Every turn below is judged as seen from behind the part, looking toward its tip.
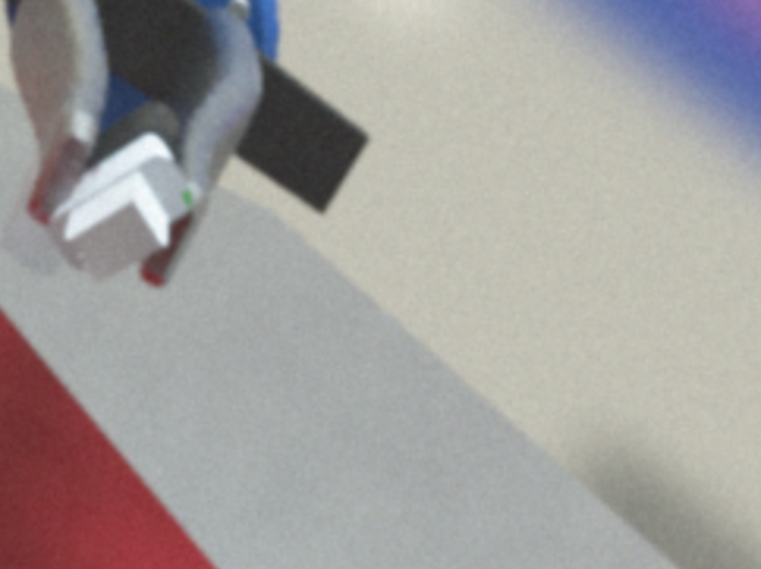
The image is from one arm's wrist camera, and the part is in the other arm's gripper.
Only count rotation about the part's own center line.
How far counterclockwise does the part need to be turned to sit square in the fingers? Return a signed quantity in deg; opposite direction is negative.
-29

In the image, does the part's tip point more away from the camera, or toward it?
toward
